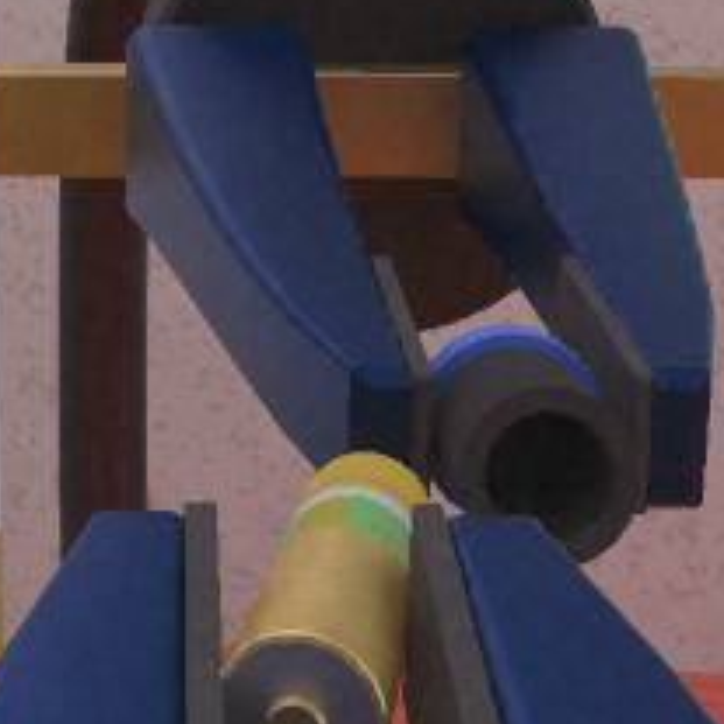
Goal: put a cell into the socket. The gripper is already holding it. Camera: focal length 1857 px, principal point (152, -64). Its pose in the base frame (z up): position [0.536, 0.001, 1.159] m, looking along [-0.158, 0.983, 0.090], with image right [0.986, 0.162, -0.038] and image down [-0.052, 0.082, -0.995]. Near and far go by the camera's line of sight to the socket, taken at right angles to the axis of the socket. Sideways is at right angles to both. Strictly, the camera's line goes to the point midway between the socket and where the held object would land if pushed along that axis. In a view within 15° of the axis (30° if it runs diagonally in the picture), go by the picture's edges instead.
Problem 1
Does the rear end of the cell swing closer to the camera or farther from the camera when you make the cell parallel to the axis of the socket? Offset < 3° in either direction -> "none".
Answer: farther

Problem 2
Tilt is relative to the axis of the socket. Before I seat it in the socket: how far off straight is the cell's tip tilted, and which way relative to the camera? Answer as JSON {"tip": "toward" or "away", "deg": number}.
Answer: {"tip": "away", "deg": 6}

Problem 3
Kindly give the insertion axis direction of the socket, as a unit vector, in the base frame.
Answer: [-0.15, 0.99, 0.07]

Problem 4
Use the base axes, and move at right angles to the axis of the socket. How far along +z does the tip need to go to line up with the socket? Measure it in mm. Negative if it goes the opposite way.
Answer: -5.7

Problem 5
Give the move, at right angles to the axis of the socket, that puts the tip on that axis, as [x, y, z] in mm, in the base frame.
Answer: [20.3, 3.5, -5.7]

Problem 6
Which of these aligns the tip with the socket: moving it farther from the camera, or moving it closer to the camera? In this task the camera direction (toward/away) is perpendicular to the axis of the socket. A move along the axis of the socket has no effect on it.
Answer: farther

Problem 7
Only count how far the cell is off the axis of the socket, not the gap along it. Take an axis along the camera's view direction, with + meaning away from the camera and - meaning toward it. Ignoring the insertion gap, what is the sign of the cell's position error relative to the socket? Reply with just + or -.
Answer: -

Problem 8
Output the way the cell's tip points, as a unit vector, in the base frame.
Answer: [0.05, 1.00, 0.05]

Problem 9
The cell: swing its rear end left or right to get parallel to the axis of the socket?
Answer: right

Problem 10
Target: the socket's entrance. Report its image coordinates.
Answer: (549, 478)

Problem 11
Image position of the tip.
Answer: (367, 516)

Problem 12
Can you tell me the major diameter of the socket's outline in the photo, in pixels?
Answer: 128 px

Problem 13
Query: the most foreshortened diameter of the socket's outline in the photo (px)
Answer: 126 px

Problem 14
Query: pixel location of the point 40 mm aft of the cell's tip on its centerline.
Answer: (306, 698)

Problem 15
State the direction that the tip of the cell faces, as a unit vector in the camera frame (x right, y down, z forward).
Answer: [0.21, 0.03, 0.98]

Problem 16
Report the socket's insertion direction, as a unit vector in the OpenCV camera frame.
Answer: [0.01, 0.02, 1.00]

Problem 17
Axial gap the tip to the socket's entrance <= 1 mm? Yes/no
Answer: no

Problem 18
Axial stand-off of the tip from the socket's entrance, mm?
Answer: 29.7 mm
